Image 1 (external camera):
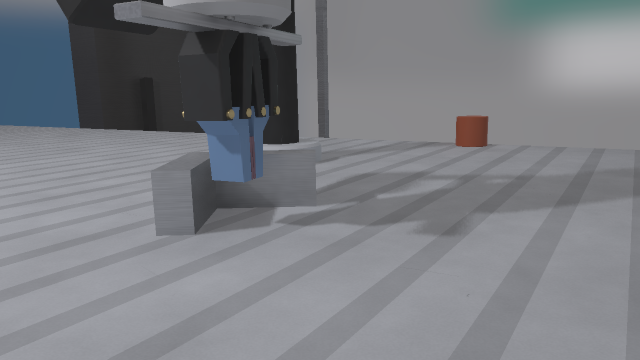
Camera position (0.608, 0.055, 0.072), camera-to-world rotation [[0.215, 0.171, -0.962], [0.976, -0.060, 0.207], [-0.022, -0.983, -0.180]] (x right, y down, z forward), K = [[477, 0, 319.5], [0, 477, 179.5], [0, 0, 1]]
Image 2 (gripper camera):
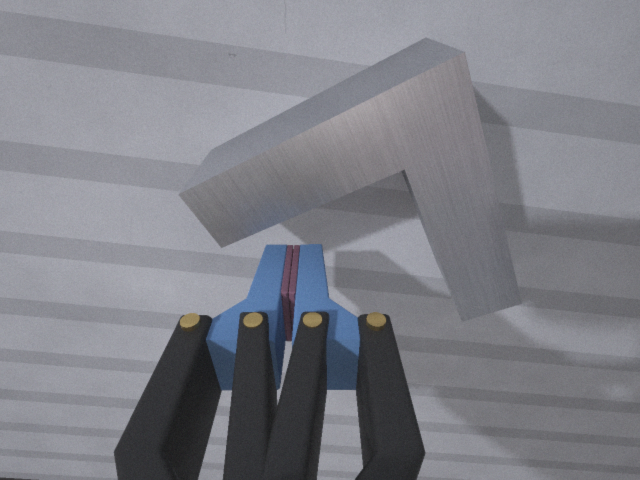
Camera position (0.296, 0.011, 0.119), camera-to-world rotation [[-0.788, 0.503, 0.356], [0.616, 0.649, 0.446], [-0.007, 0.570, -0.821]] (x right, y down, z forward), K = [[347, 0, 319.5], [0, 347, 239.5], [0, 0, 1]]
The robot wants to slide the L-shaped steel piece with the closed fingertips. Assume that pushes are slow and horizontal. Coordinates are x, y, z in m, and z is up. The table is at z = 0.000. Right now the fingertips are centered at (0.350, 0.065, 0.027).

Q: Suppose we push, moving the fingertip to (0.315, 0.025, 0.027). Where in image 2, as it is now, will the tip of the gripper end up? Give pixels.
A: (298, 109)

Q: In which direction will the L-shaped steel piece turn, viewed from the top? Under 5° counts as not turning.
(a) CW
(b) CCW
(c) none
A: a
